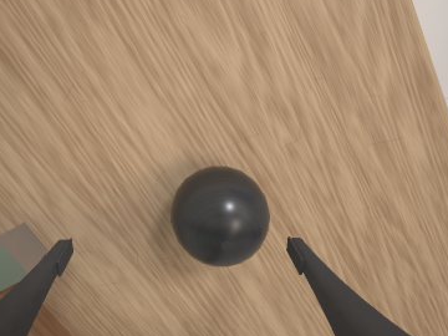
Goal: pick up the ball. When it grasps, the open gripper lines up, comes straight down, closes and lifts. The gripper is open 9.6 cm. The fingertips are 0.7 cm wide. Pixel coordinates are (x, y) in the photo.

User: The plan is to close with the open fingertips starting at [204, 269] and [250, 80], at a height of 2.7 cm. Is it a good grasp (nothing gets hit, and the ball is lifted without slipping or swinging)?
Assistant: Yes.
